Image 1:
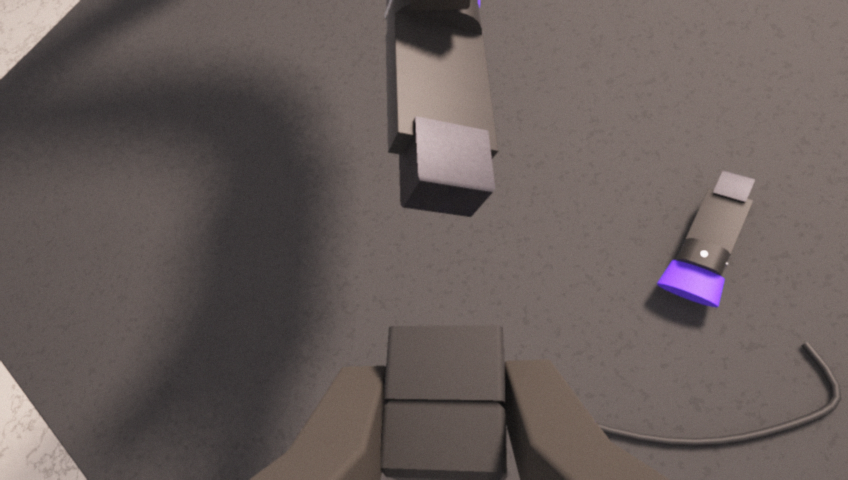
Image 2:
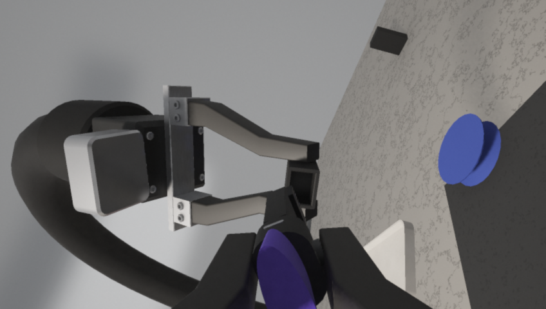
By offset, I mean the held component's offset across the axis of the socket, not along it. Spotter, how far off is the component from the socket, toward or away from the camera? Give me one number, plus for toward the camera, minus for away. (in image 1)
+7.4 mm
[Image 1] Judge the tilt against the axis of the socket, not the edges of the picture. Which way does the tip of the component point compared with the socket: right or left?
Right
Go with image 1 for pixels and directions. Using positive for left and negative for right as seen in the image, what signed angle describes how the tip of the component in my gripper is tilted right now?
-5°
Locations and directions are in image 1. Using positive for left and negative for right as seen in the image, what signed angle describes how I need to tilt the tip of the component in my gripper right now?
5°
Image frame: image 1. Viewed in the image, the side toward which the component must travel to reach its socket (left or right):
Right
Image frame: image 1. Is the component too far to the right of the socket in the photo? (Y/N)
N
